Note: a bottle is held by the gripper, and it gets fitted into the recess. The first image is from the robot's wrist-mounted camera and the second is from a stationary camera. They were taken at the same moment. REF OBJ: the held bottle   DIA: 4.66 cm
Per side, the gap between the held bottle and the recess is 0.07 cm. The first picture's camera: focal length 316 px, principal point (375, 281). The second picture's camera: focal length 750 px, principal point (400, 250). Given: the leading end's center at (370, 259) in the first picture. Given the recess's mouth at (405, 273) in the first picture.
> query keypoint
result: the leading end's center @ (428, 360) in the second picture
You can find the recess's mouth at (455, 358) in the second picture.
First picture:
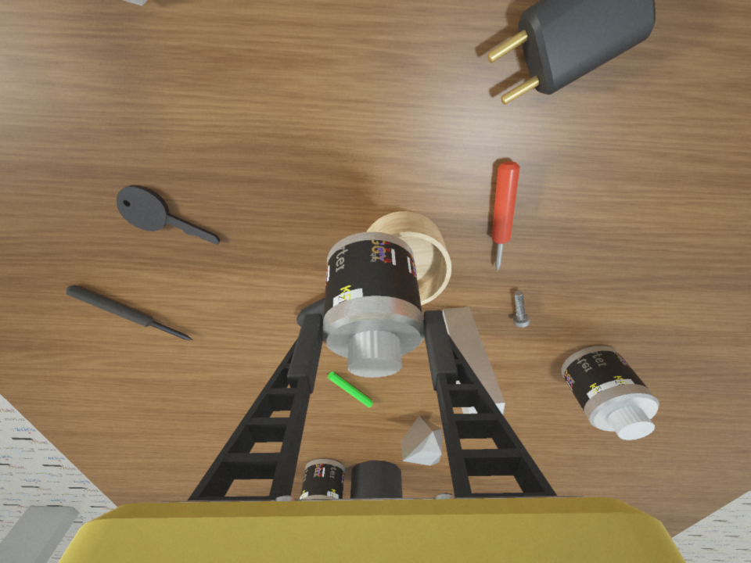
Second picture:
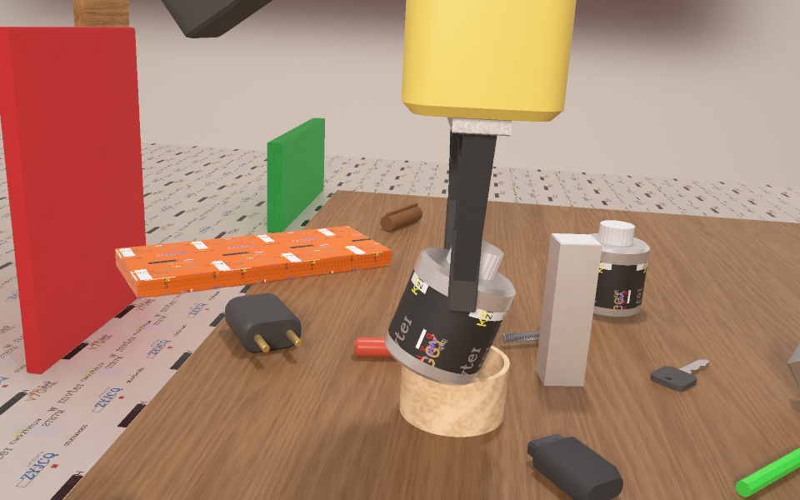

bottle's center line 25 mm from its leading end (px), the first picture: (372, 298)
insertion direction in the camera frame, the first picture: [0.00, -0.57, 0.82]
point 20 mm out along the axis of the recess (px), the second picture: (458, 320)
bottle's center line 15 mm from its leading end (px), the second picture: (441, 332)
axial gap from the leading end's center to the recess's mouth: 7.1 mm
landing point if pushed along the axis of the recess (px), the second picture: (427, 374)
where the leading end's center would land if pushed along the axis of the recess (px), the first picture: (371, 253)
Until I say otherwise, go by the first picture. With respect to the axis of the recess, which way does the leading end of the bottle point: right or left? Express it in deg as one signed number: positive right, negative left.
-1
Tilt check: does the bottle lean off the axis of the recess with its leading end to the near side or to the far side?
near side
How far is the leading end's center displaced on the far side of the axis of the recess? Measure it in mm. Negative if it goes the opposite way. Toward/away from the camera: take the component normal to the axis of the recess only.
-14.7
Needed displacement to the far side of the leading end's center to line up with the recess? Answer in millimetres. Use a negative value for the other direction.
14.7
